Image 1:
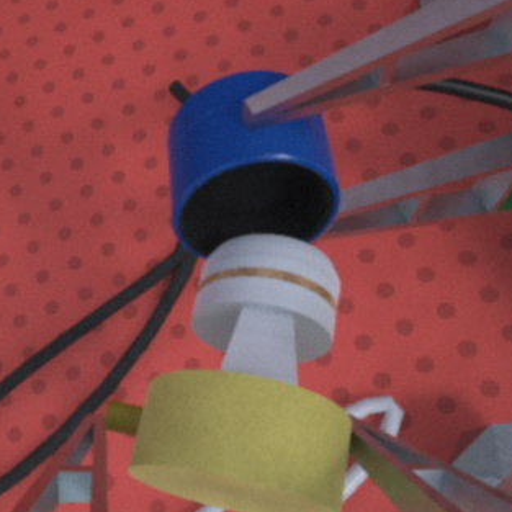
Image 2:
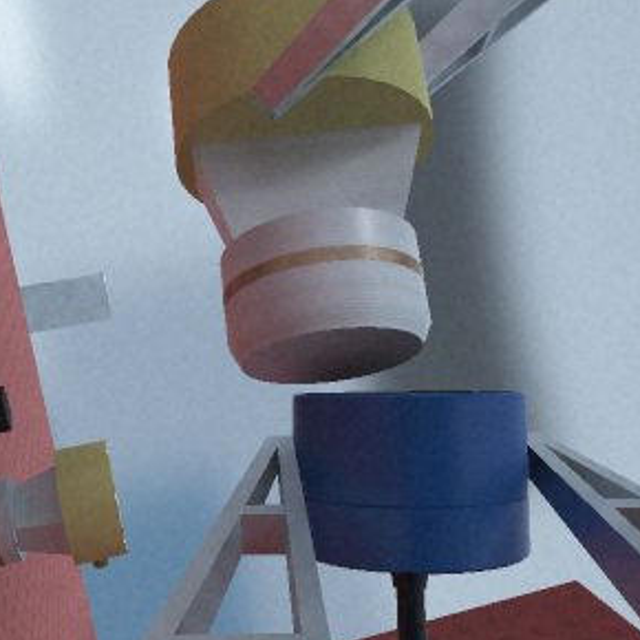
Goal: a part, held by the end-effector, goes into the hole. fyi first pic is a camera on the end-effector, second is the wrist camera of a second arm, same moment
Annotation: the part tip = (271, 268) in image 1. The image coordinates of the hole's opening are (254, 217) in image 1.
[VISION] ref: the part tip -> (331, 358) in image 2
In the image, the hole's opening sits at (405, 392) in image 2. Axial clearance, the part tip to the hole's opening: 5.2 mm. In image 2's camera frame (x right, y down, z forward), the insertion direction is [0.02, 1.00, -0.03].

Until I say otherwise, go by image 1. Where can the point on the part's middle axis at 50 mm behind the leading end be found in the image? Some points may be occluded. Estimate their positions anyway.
(231, 484)
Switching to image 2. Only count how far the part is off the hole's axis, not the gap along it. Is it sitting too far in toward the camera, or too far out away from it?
Too far in toward the camera
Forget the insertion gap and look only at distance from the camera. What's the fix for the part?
Move it away from the camera.
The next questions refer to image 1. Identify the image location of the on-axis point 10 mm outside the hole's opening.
(259, 256)
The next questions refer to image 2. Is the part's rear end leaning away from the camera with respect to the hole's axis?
Yes
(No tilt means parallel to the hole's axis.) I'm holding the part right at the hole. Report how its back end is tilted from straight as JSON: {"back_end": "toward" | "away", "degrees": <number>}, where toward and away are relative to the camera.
{"back_end": "away", "degrees": 14.4}
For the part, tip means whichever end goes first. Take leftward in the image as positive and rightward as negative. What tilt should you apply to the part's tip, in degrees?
7.0°
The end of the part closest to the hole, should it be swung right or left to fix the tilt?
It should be swung left.
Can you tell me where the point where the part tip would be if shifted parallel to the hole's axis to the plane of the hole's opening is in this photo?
(332, 393)
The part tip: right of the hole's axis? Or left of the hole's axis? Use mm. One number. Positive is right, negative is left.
-11.0
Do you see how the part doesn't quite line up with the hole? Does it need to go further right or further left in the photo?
It needs to go further right.
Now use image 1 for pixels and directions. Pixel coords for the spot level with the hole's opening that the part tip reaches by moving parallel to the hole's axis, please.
(268, 250)
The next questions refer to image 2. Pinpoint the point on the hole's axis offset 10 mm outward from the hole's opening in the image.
(404, 327)
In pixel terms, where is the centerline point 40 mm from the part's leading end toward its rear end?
(299, 127)
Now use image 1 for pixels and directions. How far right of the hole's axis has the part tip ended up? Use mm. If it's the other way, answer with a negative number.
+1.9
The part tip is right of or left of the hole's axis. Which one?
Right
